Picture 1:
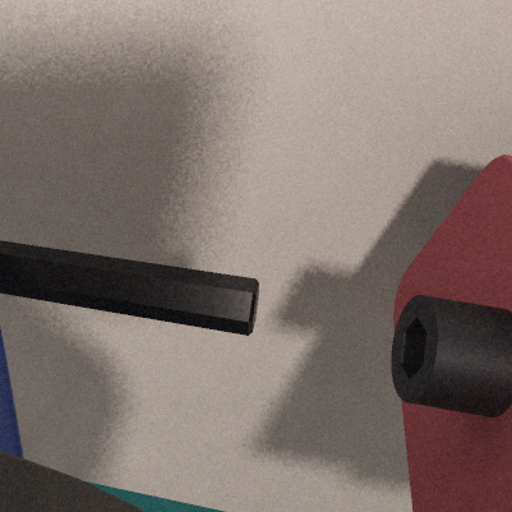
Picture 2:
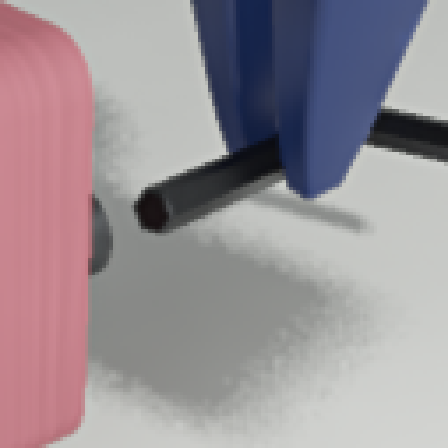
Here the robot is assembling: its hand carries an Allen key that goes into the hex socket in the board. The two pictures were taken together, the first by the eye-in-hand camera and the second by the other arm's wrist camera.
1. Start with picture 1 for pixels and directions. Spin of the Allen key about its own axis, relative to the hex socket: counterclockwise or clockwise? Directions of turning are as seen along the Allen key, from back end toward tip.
Clockwise
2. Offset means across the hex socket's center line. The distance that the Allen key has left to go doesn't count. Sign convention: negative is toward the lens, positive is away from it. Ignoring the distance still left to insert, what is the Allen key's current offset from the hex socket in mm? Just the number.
5
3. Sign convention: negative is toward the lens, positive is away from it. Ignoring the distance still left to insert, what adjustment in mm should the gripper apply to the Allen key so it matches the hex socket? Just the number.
-5
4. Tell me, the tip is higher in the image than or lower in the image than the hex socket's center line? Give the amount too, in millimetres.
2 mm higher
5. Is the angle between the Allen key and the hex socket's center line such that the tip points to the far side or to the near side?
Near side
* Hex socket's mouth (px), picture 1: (413, 348)
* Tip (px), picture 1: (255, 307)
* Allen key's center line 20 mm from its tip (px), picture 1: (111, 284)
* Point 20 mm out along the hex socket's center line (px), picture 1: (256, 321)
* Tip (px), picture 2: (151, 212)
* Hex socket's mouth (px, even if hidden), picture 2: (79, 228)
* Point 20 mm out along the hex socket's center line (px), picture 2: (172, 192)
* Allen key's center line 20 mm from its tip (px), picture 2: (210, 187)
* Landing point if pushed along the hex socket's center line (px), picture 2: (63, 246)
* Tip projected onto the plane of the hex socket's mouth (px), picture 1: (399, 332)
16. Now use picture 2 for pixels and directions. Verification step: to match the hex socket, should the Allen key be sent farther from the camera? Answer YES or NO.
NO
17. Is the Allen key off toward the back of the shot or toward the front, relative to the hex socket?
Toward the back
